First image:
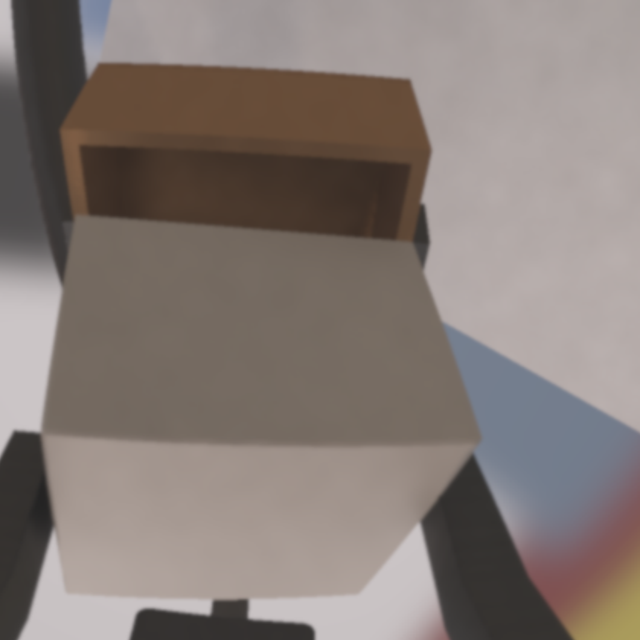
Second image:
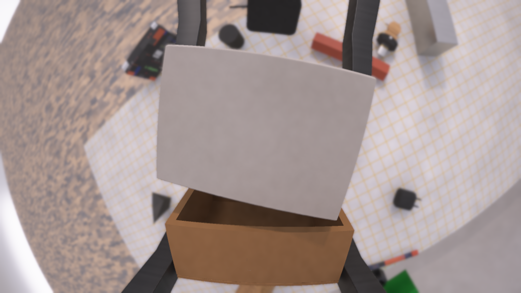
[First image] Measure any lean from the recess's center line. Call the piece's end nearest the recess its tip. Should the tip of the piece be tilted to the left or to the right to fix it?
The tip should be tilted to the right.
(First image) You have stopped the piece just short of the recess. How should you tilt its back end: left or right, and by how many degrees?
Left, 8°
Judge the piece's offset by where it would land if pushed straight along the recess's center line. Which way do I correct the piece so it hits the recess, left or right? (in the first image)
right
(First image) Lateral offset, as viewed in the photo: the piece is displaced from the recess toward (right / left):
Left
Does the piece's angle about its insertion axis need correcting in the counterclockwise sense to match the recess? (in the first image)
Yes.
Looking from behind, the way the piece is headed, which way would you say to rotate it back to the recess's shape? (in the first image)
Counterclockwise.
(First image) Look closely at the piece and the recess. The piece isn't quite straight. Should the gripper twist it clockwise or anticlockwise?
anticlockwise
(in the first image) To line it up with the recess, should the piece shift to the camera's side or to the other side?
the camera's side
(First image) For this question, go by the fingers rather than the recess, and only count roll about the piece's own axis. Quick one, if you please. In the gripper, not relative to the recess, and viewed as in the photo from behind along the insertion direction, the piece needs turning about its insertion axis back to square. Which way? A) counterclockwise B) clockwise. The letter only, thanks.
A
